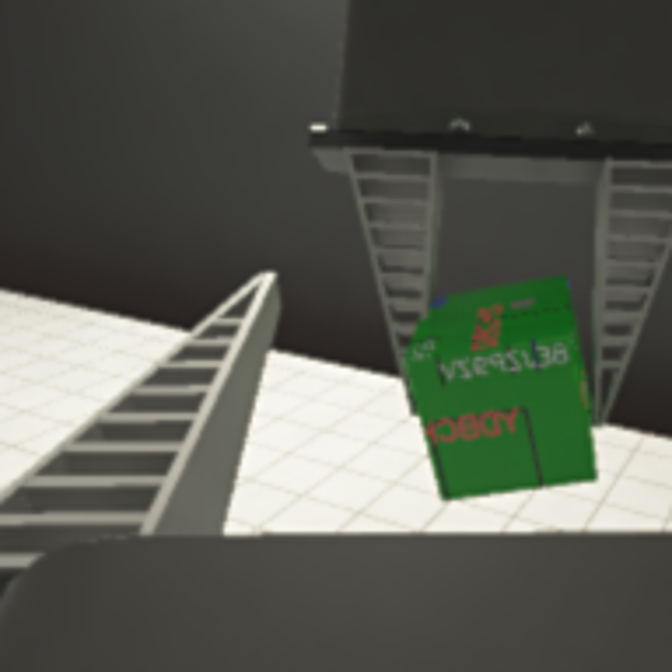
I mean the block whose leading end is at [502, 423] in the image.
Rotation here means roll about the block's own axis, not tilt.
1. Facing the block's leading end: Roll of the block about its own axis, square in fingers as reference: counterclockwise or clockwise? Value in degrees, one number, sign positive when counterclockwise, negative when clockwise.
14
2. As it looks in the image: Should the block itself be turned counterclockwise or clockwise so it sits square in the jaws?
clockwise
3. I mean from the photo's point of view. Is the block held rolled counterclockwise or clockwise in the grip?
counterclockwise
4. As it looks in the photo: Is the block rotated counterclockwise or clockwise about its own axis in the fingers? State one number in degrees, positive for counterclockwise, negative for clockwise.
14
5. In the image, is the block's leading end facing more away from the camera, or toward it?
toward
